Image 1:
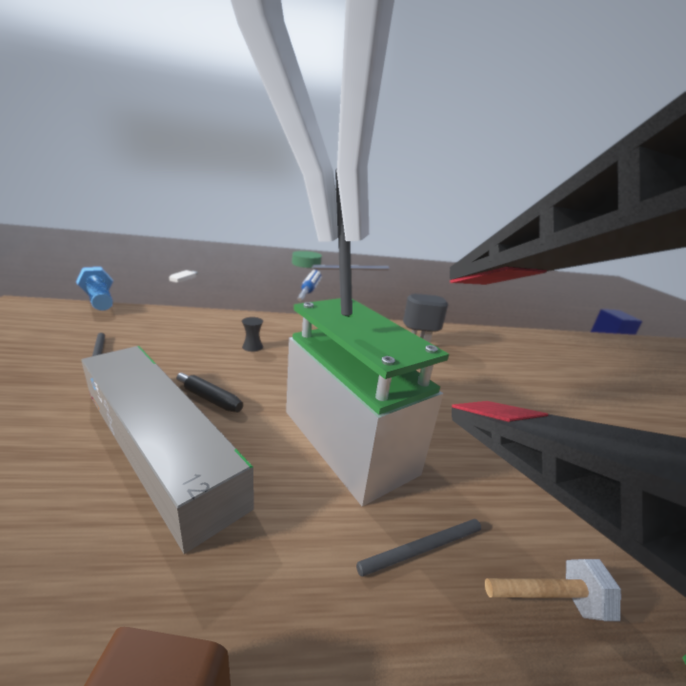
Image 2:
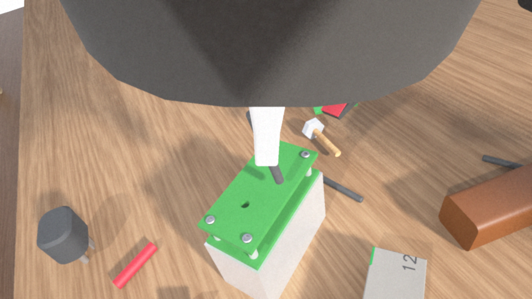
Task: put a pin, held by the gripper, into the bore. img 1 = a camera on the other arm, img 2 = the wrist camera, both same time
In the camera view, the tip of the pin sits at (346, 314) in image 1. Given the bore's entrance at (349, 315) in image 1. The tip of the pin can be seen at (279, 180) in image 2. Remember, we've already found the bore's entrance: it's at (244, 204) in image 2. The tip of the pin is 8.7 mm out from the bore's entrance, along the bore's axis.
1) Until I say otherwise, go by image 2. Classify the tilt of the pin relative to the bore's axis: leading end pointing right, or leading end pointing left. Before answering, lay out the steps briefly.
Leading end at (279, 180)
10 mm back along its center line: (275, 171)
If it were straight, that would be at (277, 168)
The difference has a component of 2.1 px left
At about 1.93 px/mm, that's 2.1 / 1.93 = 1.1 mm
Its tail end leans asin(1.1 / 10) = 6° that way, so its leading end points right
=> Right

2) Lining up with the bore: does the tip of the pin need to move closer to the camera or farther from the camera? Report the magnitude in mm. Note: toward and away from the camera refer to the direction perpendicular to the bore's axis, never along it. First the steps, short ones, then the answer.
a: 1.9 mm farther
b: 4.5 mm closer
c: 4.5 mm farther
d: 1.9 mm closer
Image 2: leading end at (279, 180), bore at (244, 204)
Image 1: leading end at (346, 314), bore at (349, 315)
Let g be the gap along the axis, d the offset away from image 2's camera, and s the offset to the right in image 2
s ≈ 21.7 mm
In image 2 it looks 5.2 mm out along the axis: 0.61 g + 0.79 d - 0.07 s = 5.2
In image 1 it looks 0.1 mm out along the axis: 0.93 g - 0.05 d - 0.36 s = 0.1
Solving: g = 8.6 mm, d = 1.9 mm
=> d

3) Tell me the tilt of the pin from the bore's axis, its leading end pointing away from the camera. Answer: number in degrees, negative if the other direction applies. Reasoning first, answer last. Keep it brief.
If it were straight, the pin would be seen about 40° from end-on
It's seen about 31° from end-on
Its tail end leans 40 - 31 = 9° closer to the camera, so its leading end points farther from the camera
=> 9

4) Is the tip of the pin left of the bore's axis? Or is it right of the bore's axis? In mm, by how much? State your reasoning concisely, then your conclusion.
Leading end at (279, 180), bore at (244, 204)
Gap along the axis ≈ 8.7 mm
Pushed straight in, it lands at (281, 190)
Its miss has a component of 39.2 px right
Scale that way ≈ 1.8 px/mm
Offset = 39.2 / 1.8 = 21.8 mm
=> 21.8 mm right
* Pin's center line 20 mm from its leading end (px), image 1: (345, 268)
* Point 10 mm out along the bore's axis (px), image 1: (351, 296)
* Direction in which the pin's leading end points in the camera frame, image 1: [0.04, 0.95, 0.31]
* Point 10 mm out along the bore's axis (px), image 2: (240, 193)
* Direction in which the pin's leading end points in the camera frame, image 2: [0.23, 0.55, 0.81]
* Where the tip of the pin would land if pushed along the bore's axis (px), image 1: (344, 332)
